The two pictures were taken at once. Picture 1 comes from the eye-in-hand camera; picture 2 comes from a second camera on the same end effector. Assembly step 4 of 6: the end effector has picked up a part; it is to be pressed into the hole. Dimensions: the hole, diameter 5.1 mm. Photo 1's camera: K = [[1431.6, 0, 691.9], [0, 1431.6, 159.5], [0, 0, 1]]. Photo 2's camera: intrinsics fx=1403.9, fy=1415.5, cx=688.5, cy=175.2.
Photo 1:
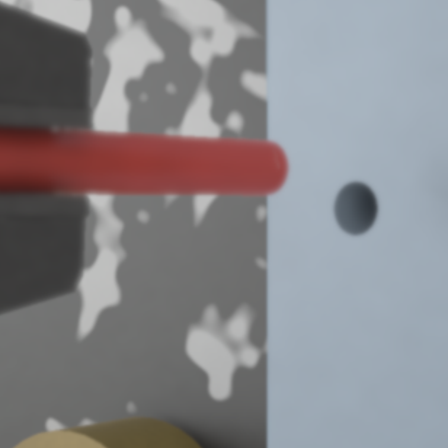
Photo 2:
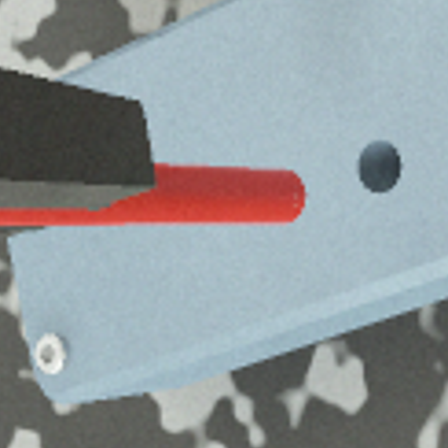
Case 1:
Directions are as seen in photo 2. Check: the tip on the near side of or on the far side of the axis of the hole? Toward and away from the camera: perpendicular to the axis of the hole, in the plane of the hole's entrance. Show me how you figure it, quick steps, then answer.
Photo 2: tip at [284, 196], hole at [379, 166]
Photo 1: tip at [266, 167], hole at [355, 208]
Let g be the gap along the axis, d the offset away from photo 2's camera, and s the offset downward in photo 2
s ≈ 3.0 mm
In photo 2 it looks 8.2 mm out along the axis: 0.6 g + 0.8 d - 0.01 s = 8.2
In photo 1 it looks 7.7 mm out along the axis: 0.61 g - 0.24 d + 0.76 s = 7.7
Solving: g = 10.0 mm, d = 2.8 mm
Answer: far side

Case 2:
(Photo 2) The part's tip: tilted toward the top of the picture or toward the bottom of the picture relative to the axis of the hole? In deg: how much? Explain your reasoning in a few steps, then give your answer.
Tip at [284, 196]
10 mm back along its center line: [203, 194]
If it were straight, that would be at [202, 194]
The difference has a component of 0.1 px toward the top of the picture
At about 12.08 px/mm, that's 0.1 / 12.08 = 0.0 mm
Its tail end leans asin(0.0 / 10) = 0° that way
Answer: 0°

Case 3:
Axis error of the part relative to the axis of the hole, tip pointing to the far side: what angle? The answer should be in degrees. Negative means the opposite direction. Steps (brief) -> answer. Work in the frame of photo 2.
If it were straight, the part would be seen about 41° from end-on
It's seen about 40° from end-on
Its tail end leans 41 - 40 = 1° to the near side, so its tip points to the far side
Answer: 1

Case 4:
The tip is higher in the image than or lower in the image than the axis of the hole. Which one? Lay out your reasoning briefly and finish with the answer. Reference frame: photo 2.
Tip at [284, 196], hole at [379, 166]
Gap along the axis ≈ 10.0 mm
Pushed straight in, it lands at [354, 197]
Its miss has a component of 32.0 px toward the bottom of the picture
Scale that way ≈ 10.49 px/mm
Offset = 32.0 / 10.49 = 3.1 mm
Answer: lower
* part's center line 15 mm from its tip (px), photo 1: [137, 163]
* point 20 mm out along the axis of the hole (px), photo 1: [203, 207]
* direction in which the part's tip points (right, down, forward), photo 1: [0.41, 0.03, 0.91]
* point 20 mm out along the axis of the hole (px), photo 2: [229, 158]
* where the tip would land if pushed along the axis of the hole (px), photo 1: [338, 170]
